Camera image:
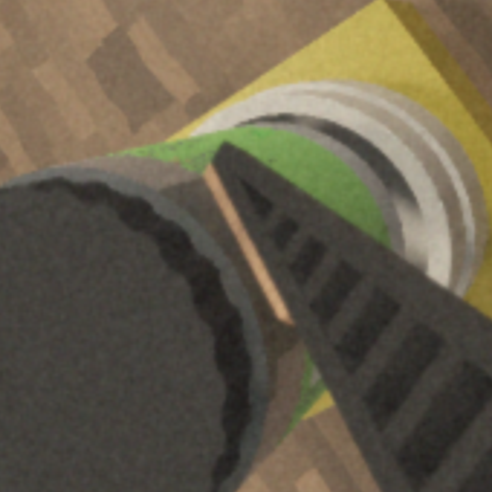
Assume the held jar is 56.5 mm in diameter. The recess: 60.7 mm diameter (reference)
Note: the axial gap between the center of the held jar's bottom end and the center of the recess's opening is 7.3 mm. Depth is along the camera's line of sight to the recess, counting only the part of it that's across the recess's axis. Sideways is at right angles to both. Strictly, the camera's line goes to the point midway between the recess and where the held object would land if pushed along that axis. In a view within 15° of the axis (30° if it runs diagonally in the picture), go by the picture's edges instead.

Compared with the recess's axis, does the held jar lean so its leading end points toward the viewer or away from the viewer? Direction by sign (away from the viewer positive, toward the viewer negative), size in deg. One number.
0
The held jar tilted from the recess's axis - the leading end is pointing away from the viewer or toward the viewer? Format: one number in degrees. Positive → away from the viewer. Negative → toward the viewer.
0
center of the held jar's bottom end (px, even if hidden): [279, 241]
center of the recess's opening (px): [293, 238]
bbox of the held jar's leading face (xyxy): [173, 131, 397, 354]
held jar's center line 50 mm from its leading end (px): [211, 280]
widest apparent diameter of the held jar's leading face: 235 px
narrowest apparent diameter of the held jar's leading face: 211 px
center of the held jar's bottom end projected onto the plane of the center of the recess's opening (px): [287, 236]
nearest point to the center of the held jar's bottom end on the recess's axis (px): [285, 243]
